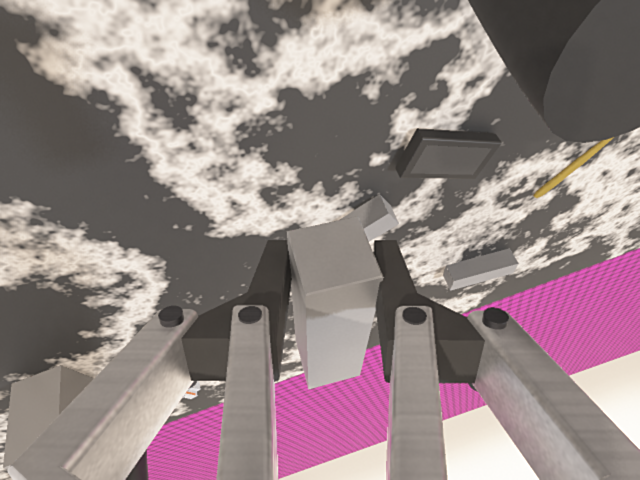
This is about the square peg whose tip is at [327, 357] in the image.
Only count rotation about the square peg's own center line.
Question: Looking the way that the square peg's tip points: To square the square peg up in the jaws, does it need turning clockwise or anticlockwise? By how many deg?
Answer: clockwise, 16°
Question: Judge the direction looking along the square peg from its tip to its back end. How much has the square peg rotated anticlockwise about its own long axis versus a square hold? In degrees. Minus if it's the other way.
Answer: -16
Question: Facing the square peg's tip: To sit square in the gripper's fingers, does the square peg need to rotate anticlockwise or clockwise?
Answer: anticlockwise
